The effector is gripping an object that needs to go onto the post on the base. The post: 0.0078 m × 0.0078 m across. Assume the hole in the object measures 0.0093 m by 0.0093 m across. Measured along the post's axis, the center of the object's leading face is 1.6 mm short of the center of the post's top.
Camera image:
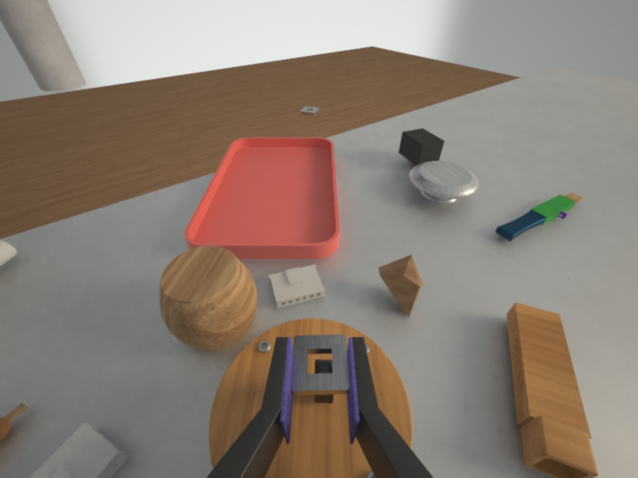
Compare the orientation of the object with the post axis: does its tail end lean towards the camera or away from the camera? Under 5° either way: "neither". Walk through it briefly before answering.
If it were straight, the object would be seen about 24° from end-on
It's seen about 24° from end-on
Its tail end leans 24 - 24 = 0°
Answer: neither

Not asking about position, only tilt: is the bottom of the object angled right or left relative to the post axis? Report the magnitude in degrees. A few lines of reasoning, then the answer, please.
Bottom at (320, 365)
10 mm back along its center line: (318, 353)
If it were straight, that would be at (320, 353)
The difference has a component of 1.2 px left
At about 2.78 px/mm, that's 1.2 / 2.78 = 0.4 mm
Its tail end leans asin(0.4 / 10) = 2° that way, so its bottom points right
Answer: Right, 2°

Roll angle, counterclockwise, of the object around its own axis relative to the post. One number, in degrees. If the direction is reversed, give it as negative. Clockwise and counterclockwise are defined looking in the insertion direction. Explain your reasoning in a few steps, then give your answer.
Across its bottom, its midline runs from (293, 366) to (347, 365)
Matched to the post, that would run from (293, 365) to (347, 365)
So it's rolled about 1° counterclockwise
Answer: 1

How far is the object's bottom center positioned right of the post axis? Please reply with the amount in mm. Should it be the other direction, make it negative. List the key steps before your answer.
Bottom at (320, 365), post at (324, 367)
Gap along the axis ≈ 1.6 mm
Pushed straight on, it lands at (320, 367)
Its miss has a component of 4.4 px left
Scale that way ≈ 2.59 px/mm
Offset = 4.4 / 2.59 = 1.7 mm
Answer: -1.7

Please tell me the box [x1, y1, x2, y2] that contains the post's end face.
[319, 361, 329, 372]

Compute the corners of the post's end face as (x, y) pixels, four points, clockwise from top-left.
(319, 361), (329, 362), (329, 372), (319, 372)

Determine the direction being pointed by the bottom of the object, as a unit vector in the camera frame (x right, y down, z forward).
[0.04, 0.74, 0.67]

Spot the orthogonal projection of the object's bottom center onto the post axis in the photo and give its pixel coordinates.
(324, 365)
